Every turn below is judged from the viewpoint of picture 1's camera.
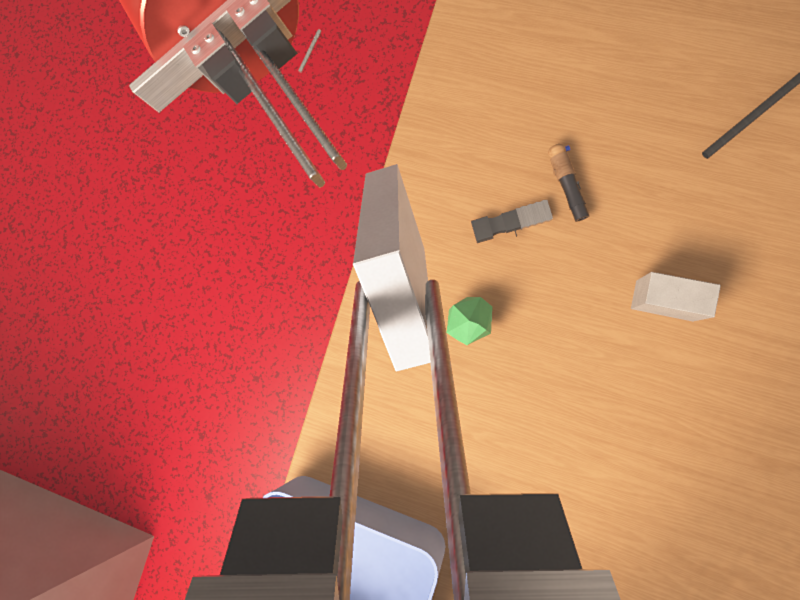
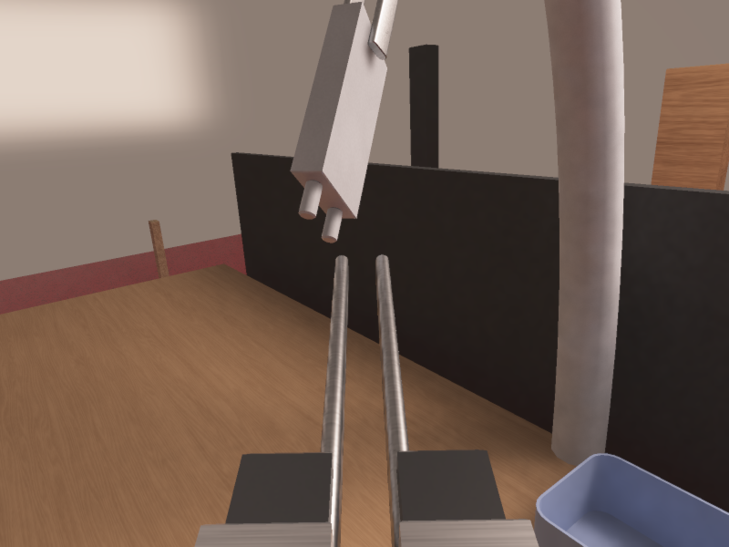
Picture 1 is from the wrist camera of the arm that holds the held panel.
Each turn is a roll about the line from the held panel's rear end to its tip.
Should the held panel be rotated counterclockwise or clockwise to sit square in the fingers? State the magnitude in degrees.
clockwise, 17 degrees
